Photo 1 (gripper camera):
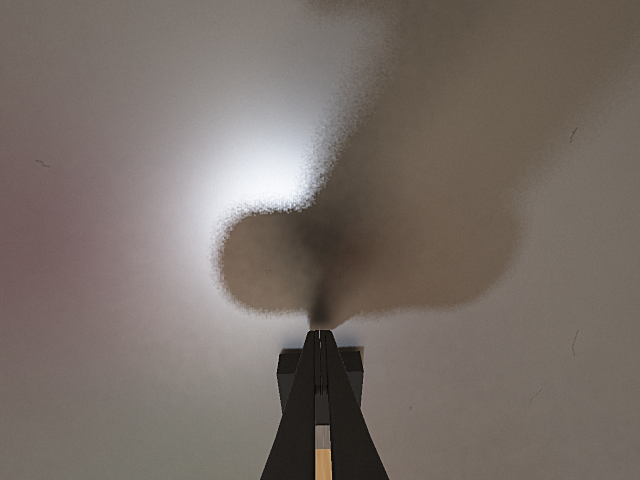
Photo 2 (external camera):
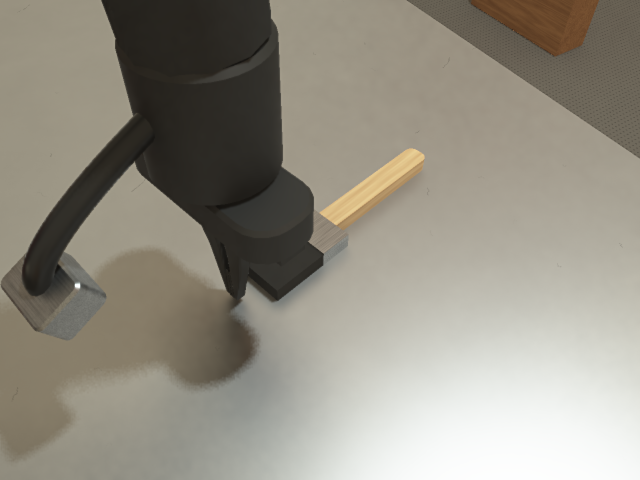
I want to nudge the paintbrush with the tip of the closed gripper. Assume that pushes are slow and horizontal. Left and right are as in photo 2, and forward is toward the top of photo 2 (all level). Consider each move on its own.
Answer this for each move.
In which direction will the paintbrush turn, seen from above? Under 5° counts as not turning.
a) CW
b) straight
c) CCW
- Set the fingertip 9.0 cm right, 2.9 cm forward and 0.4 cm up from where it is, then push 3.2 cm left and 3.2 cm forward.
a
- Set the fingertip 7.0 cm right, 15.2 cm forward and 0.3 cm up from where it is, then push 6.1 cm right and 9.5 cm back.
a
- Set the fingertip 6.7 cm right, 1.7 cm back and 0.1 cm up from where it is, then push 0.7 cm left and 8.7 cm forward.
a
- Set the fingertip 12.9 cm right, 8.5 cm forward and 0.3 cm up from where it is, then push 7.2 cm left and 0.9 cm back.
c
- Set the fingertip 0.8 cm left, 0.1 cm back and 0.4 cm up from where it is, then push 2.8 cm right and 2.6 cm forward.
b
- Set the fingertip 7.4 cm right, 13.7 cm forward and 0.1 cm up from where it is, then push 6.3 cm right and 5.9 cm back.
a
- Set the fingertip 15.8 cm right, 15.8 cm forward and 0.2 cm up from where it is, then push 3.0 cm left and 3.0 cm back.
b
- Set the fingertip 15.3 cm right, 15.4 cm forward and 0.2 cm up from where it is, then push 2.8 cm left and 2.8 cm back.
b
